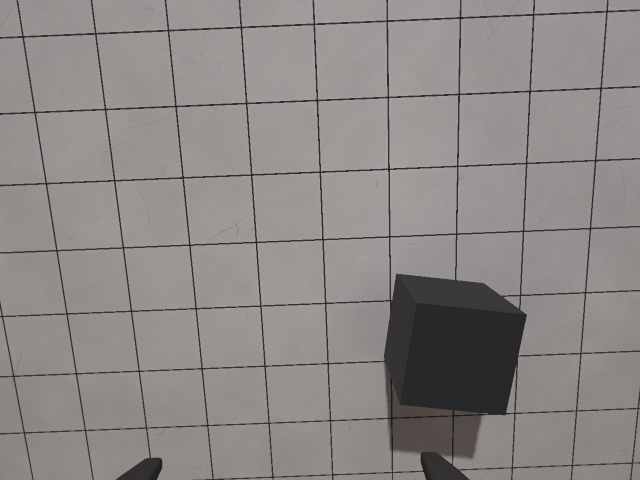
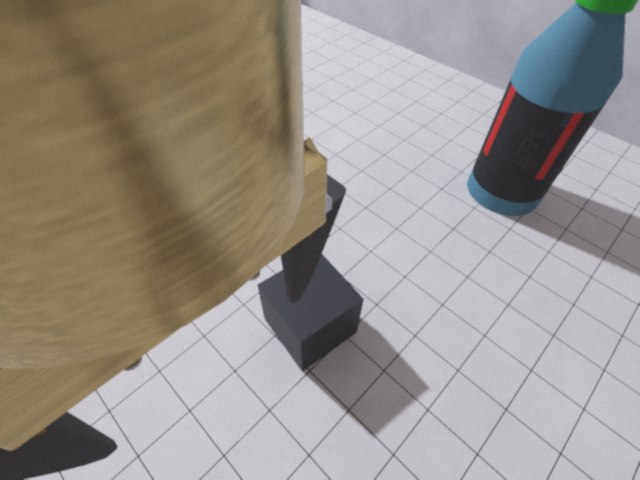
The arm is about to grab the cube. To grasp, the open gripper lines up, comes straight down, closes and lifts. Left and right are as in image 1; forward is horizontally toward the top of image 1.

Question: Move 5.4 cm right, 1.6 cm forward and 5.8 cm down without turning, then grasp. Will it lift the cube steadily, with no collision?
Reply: Yes.

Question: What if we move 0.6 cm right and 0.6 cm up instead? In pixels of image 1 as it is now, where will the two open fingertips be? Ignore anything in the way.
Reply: [175, 476] and [445, 471]

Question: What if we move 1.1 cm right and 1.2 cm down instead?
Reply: [210, 437] and [446, 432]

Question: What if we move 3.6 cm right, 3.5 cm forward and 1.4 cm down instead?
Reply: [285, 335] and [528, 330]

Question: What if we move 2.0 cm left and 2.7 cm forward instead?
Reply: [86, 378] and [354, 373]

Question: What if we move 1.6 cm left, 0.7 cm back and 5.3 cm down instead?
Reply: [170, 389] and [353, 386]

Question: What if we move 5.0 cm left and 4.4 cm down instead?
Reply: [76, 387] and [269, 383]
